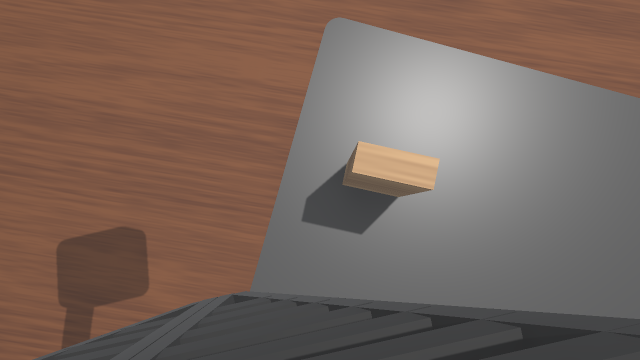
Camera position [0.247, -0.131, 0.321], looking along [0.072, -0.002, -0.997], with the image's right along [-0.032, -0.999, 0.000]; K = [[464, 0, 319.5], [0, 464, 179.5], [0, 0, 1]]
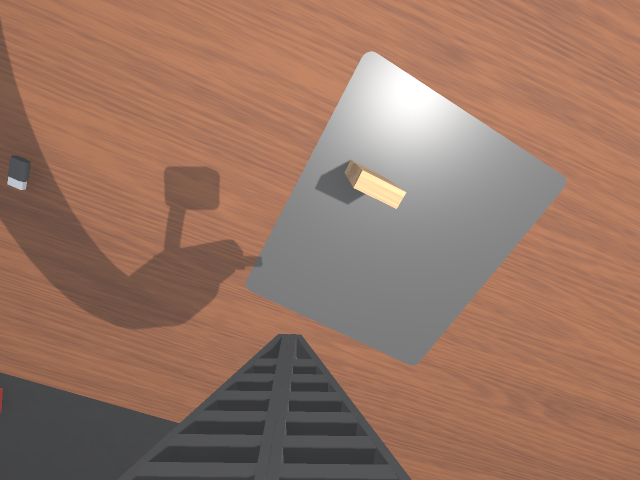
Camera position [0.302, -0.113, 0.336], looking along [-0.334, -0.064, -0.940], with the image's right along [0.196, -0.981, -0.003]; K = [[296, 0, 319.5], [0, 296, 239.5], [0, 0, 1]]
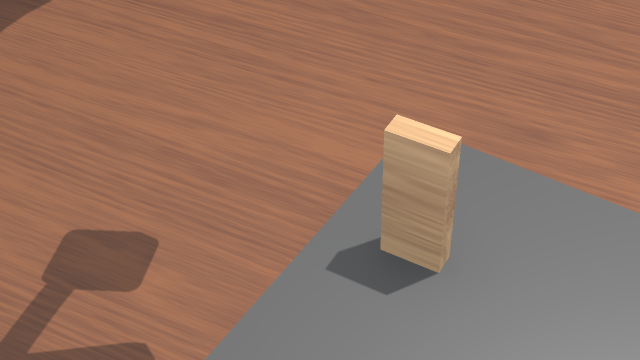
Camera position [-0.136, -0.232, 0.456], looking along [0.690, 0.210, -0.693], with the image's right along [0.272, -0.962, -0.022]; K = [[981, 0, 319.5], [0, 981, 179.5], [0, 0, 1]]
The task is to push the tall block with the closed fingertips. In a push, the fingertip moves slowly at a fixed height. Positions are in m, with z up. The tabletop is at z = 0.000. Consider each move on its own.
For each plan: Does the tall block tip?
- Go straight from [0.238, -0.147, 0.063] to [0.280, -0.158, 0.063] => Yes
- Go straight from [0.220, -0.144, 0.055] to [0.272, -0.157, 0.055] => Yes
